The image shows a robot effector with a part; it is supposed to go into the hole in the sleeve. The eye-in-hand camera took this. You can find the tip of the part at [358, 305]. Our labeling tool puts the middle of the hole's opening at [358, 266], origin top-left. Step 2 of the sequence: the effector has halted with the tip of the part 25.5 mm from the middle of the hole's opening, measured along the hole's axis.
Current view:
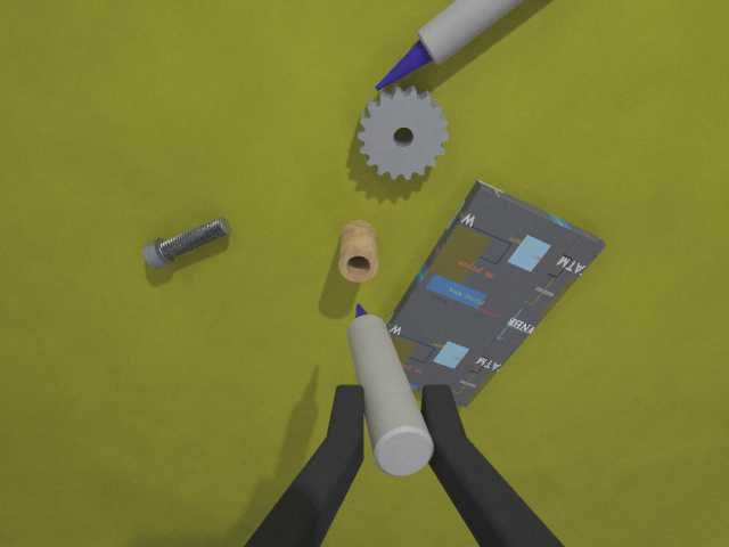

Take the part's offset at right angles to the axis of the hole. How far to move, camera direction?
5.2 mm toward the camera.

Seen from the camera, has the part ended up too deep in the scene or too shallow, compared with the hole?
Too deep

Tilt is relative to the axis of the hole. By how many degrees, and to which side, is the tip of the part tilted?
7° to the left

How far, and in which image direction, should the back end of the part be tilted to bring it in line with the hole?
7° to the left

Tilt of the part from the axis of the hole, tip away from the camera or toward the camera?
away

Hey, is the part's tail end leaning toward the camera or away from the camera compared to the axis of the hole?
toward

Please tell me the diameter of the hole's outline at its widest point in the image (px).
24 px

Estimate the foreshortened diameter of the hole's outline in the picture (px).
20 px

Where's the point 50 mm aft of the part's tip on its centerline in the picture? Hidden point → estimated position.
[375, 360]

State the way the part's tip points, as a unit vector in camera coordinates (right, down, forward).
[-0.14, -0.34, 0.93]

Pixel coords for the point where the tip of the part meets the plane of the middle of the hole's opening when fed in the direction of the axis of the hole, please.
[359, 274]

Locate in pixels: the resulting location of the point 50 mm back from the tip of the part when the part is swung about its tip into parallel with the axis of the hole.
[357, 387]
